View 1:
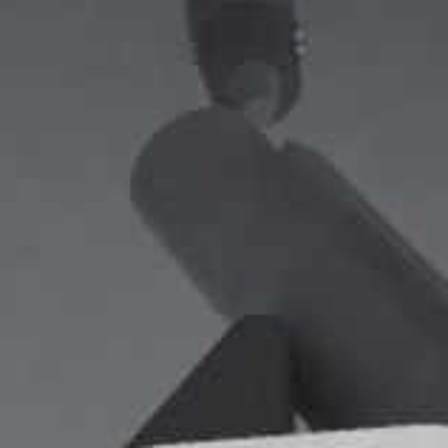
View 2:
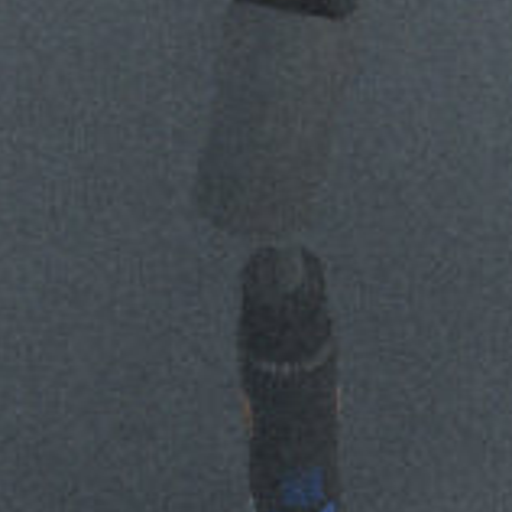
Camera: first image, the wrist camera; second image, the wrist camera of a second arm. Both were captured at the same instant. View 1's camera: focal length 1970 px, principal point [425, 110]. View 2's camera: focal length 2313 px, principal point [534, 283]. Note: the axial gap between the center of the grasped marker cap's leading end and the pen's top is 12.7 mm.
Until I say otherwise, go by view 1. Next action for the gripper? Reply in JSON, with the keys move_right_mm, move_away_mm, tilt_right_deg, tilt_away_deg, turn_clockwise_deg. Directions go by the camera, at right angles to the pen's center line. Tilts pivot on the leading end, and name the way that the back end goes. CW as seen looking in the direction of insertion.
{"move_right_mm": 6.6, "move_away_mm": 0.7, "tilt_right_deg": -21, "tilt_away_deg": -10, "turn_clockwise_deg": 0}
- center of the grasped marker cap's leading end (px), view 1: [197, 170]
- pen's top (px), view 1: [260, 111]
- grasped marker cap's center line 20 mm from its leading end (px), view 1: [297, 285]
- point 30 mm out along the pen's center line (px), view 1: [287, 254]
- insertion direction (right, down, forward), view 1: [-0.15, -0.40, 0.91]
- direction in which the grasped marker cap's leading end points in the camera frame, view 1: [-0.50, -0.45, 0.74]
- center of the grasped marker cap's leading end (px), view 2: [251, 207]
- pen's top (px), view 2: [280, 236]
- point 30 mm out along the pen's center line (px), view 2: [268, 53]
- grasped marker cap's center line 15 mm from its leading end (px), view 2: [281, 89]
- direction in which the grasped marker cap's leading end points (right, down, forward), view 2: [-0.28, 0.80, 0.53]
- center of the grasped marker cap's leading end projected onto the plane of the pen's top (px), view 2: [256, 279]
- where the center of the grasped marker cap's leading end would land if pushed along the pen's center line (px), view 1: [191, 115]

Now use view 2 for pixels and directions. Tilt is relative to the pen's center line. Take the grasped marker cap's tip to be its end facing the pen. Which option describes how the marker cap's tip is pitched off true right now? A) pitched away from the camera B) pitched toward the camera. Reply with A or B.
B

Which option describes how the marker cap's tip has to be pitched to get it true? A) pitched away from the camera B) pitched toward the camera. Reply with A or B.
A
